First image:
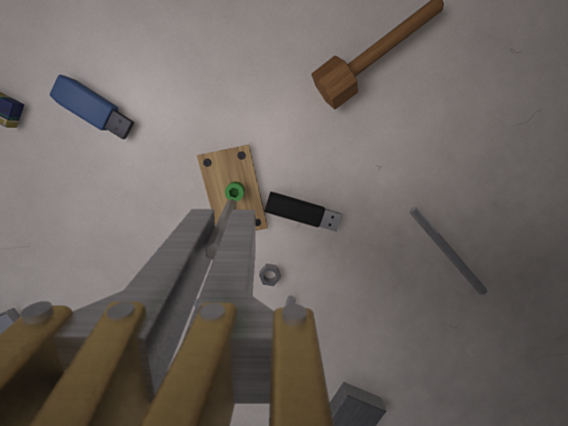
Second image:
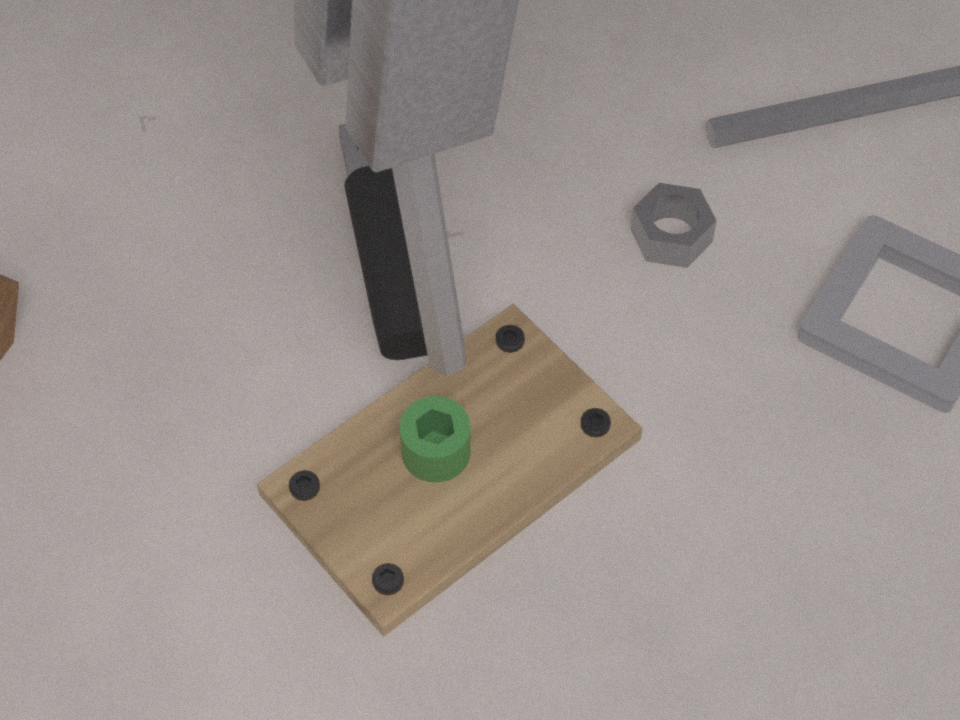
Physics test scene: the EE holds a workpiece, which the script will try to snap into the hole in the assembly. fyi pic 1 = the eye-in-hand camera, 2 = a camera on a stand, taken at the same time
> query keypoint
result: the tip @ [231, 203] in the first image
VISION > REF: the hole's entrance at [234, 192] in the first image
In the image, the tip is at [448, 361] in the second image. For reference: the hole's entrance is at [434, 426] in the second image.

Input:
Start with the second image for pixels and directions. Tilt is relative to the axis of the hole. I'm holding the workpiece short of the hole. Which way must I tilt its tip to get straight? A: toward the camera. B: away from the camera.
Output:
B

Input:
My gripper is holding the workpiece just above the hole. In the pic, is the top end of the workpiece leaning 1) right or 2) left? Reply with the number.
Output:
2

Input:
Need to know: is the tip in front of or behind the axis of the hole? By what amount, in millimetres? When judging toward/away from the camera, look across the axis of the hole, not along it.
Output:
behind, 2.1 mm

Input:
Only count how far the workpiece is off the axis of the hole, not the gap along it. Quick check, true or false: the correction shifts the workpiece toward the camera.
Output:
True

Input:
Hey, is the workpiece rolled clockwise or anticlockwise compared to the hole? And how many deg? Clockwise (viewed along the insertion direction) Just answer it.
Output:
clockwise, 13 degrees

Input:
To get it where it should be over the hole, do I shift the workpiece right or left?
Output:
left
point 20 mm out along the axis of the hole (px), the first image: [229, 200]
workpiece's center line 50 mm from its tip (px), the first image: [224, 225]
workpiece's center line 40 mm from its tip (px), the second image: [418, 189]
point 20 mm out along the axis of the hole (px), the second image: [432, 359]
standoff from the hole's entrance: 16.0 mm
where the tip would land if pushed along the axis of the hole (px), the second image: [449, 414]
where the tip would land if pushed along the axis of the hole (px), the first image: [235, 197]

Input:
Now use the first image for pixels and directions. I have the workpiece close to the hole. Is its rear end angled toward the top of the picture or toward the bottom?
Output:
Top

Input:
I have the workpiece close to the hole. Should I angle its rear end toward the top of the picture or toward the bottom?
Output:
Bottom
